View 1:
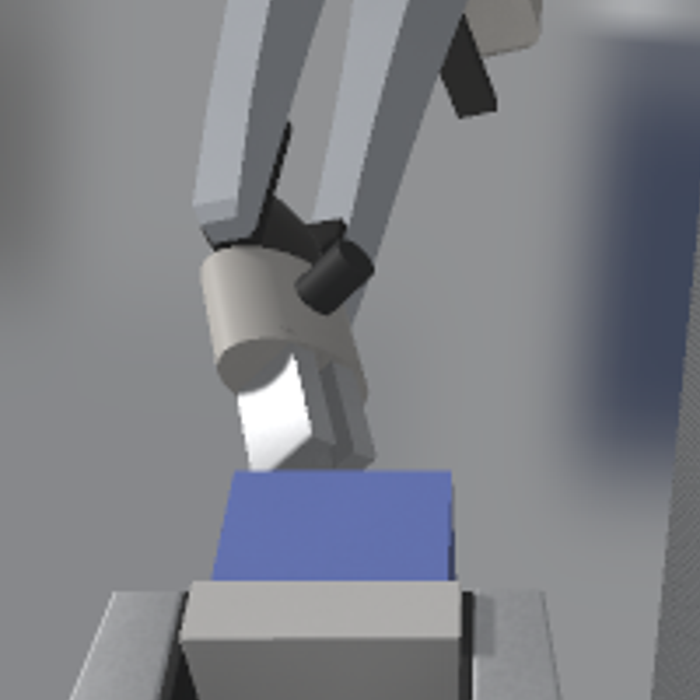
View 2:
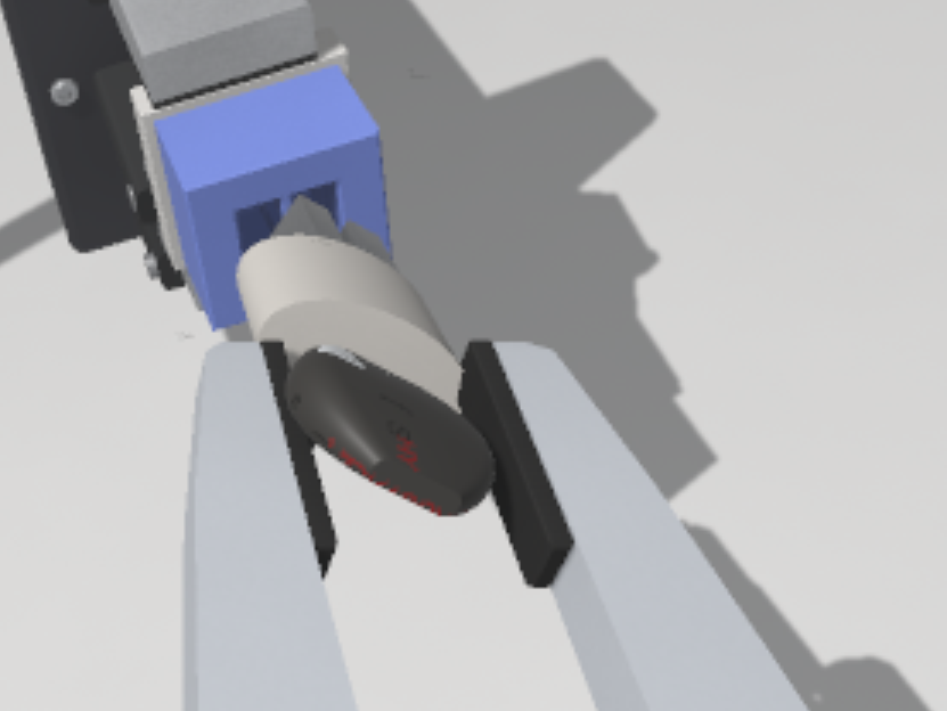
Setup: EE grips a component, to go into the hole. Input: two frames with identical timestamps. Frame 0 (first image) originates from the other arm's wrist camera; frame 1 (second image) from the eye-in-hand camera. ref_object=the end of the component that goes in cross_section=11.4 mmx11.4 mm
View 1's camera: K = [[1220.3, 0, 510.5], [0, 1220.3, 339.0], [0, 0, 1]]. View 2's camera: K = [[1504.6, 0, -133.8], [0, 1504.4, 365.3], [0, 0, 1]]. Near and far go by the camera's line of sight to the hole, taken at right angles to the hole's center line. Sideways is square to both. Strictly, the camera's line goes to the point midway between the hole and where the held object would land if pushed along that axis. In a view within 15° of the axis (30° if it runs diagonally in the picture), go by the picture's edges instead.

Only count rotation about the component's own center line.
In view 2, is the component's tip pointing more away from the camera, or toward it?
Away

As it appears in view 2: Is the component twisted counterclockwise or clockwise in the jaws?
Clockwise
